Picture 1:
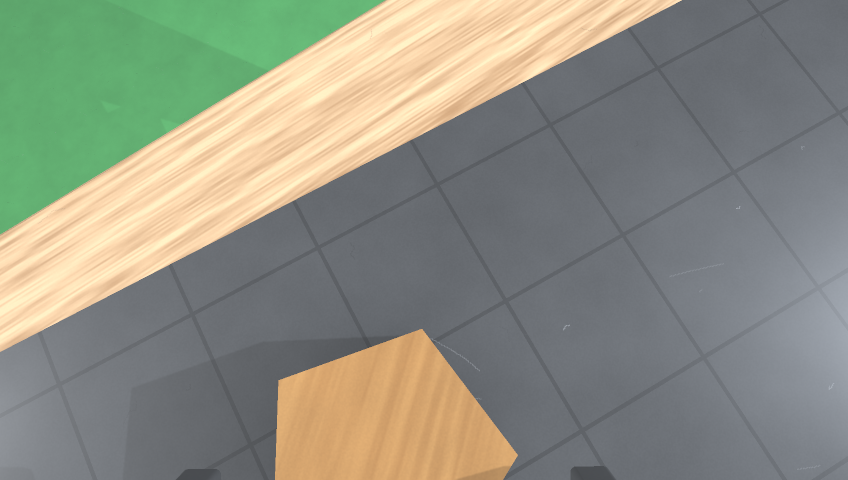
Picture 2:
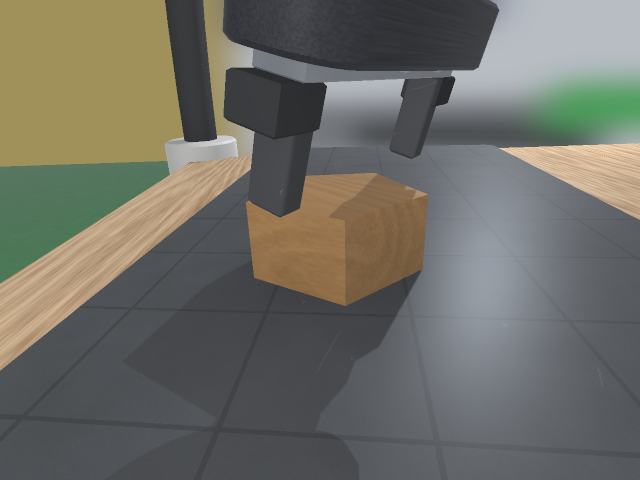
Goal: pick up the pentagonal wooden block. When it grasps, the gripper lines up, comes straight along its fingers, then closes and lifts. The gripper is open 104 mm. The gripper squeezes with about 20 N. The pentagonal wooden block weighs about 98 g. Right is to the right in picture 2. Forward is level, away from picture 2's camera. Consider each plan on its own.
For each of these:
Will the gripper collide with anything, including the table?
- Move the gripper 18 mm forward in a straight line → No
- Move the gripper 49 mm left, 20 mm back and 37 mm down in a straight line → Yes
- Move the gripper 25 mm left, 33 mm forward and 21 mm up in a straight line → No
